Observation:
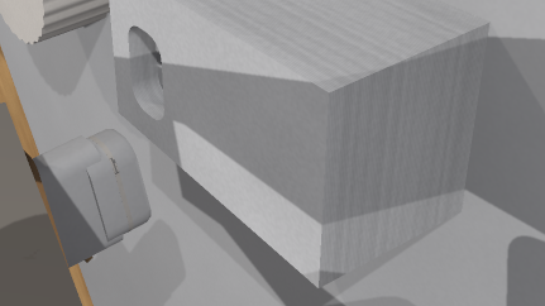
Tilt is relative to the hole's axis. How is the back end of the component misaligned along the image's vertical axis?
Tilted down
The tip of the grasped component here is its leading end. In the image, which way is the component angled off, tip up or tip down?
Tip up
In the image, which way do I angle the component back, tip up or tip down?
Tip down
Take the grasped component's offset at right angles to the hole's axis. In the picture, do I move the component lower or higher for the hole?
Move it higher in the picture.
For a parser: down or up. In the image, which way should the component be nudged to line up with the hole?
up
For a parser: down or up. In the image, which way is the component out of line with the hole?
down
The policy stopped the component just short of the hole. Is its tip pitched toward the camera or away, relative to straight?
Its tip is pitched toward the camera.
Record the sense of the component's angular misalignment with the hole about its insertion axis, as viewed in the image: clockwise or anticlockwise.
anticlockwise
